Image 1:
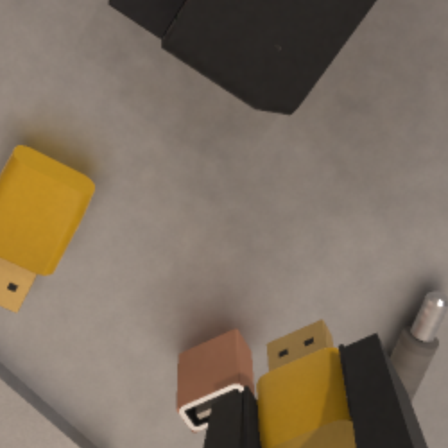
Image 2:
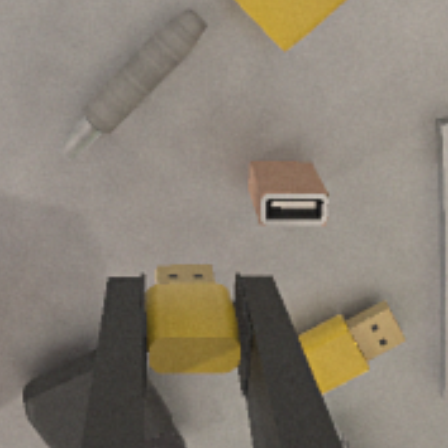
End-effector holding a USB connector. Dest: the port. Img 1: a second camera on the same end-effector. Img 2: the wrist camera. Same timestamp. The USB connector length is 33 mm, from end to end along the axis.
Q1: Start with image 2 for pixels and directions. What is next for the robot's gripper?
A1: Move the USB connector 26.8 mm right and 4.8 mm towards the camera. Then push it straight in.
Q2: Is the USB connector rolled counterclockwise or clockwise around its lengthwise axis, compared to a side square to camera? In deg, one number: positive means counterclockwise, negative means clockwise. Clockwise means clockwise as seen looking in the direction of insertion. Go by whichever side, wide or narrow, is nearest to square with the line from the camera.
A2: -8
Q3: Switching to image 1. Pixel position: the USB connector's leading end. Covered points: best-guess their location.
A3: (298, 339)
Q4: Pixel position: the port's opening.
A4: (215, 407)
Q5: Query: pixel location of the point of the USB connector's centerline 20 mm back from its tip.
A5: (307, 402)
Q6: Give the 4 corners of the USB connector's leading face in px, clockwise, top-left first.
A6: (265, 343), (322, 318), (332, 335), (276, 359)
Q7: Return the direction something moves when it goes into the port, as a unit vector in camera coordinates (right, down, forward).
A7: [-0.03, -0.61, 0.80]
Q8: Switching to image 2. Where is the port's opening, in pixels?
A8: (294, 209)
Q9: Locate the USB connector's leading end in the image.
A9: (184, 273)
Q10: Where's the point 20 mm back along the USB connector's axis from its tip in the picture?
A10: (190, 320)
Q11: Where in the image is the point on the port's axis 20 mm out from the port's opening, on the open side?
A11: (311, 249)
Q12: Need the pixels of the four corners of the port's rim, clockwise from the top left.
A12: (266, 198), (323, 198), (321, 220), (265, 220)
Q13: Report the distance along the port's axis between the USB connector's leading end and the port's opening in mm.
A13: 7.3 mm
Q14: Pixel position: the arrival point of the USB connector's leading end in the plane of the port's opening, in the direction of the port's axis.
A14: (182, 258)
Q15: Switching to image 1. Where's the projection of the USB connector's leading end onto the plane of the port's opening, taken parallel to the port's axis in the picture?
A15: (296, 318)
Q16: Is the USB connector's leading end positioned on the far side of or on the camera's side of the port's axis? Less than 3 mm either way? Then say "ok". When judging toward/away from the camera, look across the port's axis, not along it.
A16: camera's side
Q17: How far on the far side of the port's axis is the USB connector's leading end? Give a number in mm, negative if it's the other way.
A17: -20.7
